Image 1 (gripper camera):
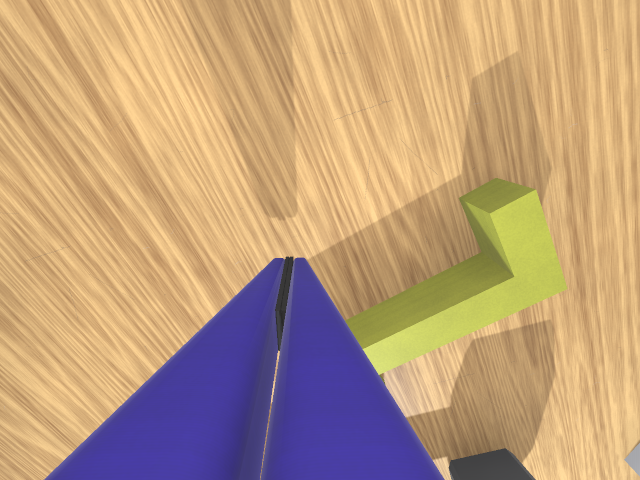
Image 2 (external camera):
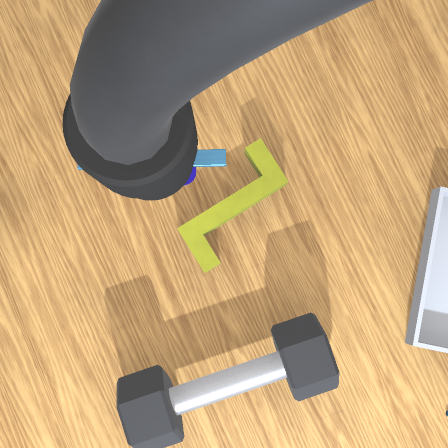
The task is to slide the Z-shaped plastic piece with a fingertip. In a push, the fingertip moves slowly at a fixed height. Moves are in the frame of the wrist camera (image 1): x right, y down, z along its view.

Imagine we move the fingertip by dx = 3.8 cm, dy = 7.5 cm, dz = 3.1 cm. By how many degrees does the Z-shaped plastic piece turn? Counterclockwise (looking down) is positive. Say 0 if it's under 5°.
38

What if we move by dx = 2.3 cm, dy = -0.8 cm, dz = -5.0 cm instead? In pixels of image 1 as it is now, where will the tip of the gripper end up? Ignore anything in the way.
(365, 263)

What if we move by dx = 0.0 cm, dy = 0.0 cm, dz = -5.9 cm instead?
(262, 304)
